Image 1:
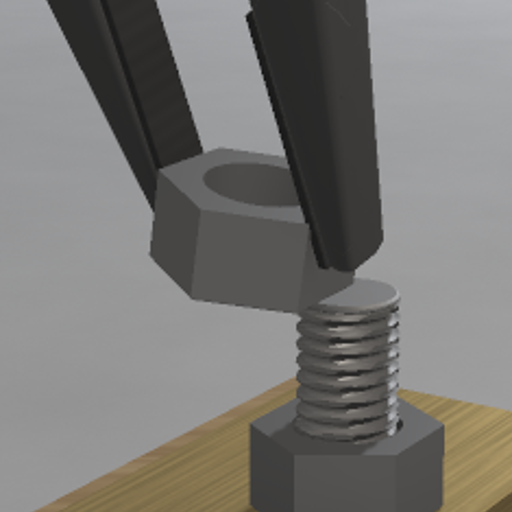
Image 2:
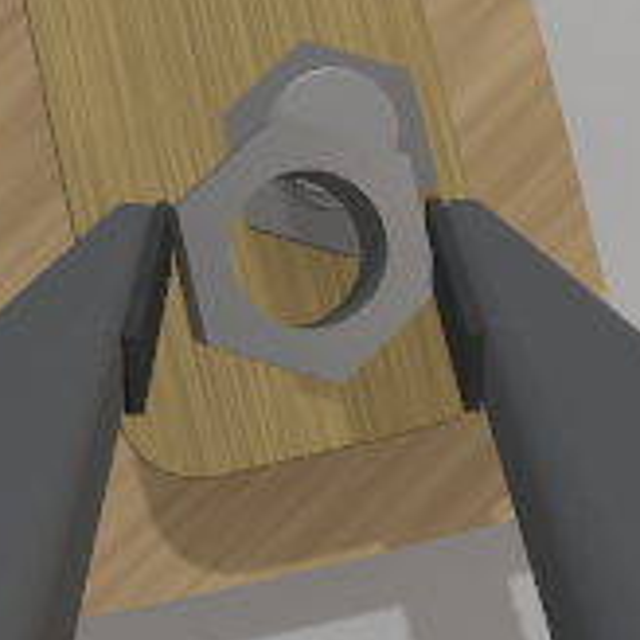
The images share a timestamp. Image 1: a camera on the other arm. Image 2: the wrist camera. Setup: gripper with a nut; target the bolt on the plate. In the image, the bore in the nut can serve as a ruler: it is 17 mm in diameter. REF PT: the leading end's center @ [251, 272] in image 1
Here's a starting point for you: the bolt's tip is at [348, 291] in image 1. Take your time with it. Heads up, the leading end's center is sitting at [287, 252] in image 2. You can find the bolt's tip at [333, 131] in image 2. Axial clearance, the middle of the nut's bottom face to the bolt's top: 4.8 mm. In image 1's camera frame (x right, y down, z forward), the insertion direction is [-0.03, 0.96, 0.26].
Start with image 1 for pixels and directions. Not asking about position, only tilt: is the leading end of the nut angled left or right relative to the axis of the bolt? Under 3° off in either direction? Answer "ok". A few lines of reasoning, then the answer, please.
Leading end at [251, 272]
10 mm back along its center line: [259, 207]
If it were straight, that would be at [251, 204]
The difference has a component of 8.7 px right
At about 7.04 px/mm, that's 8.7 / 7.04 = 1.2 mm
Its tail end leans asin(1.2 / 10) = 7° that way, so its leading end points left
Final answer: left
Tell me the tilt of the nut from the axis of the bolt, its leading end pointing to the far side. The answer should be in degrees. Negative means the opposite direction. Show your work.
Leading end at [251, 272]
10 mm back along its center line: [259, 207]
If it were straight, that would be at [251, 204]
The difference has a component of 2.1 px to the near side
At about 1.75 px/mm, that's 2.1 / 1.75 = 1.2 mm
Its tail end leans asin(1.2 / 10) = 7° that way, so its leading end points to the far side
Final answer: +7
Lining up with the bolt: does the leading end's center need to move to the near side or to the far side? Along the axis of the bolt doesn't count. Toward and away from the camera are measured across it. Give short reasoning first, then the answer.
Leading end at [251, 272], bolt at [348, 291]
Gap along the axis ≈ 4.8 mm
Pushed straight on, it lands at [251, 303]
Its miss has a component of 12.1 px to the near side
Scale that way ≈ 2.0 px/mm
Offset = 12.1 / 2.0 = 6.0 mm
Final answer: far side
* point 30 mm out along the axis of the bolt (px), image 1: [349, 93]
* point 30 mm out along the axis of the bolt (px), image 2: [342, 102]
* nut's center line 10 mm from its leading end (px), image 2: [303, 250]
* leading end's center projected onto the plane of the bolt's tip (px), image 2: [287, 253]
